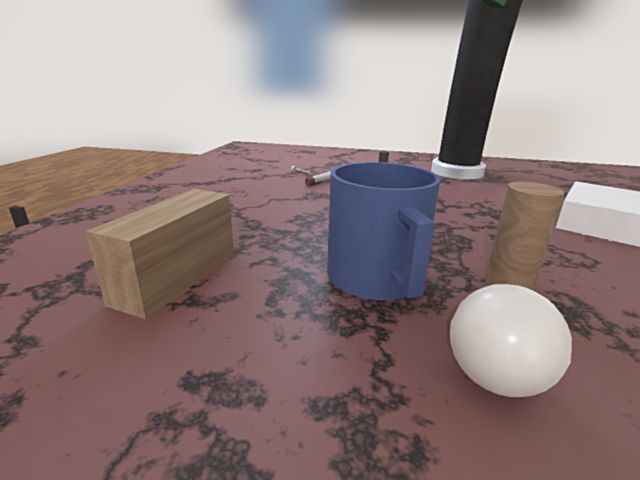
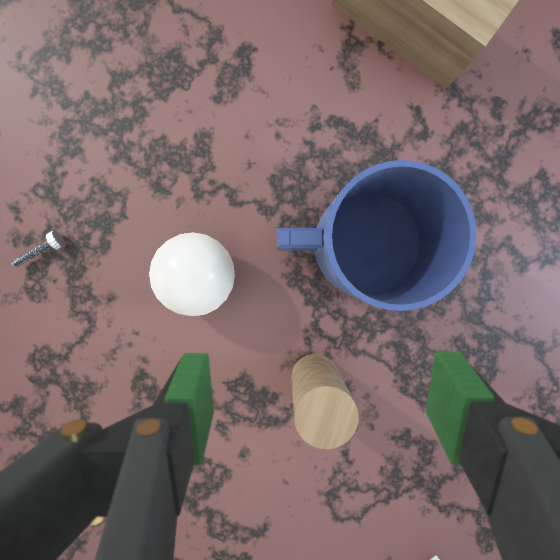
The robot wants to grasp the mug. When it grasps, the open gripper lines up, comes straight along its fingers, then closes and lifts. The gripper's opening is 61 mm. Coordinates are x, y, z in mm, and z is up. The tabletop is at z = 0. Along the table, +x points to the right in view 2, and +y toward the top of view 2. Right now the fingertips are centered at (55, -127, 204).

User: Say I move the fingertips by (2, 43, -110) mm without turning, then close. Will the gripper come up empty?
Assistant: Yes

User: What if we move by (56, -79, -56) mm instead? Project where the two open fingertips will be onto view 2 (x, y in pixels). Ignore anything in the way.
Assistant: (367, 527) and (511, 527)

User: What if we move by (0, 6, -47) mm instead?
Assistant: (232, 334) and (387, 333)
